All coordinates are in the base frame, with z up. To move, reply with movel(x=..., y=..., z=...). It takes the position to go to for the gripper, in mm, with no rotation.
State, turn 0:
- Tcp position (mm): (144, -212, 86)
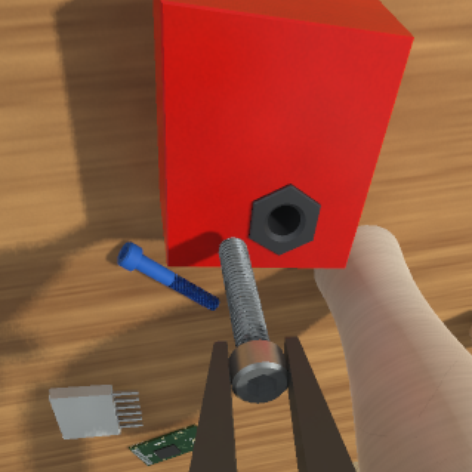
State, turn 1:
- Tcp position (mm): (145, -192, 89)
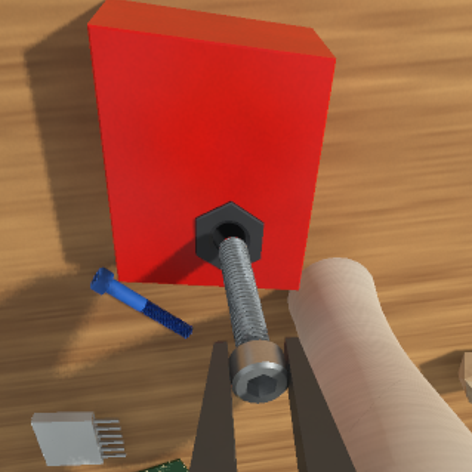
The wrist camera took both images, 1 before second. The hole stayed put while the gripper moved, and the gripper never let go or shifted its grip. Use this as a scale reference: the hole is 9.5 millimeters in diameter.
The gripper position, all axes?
(145, -192, 89)
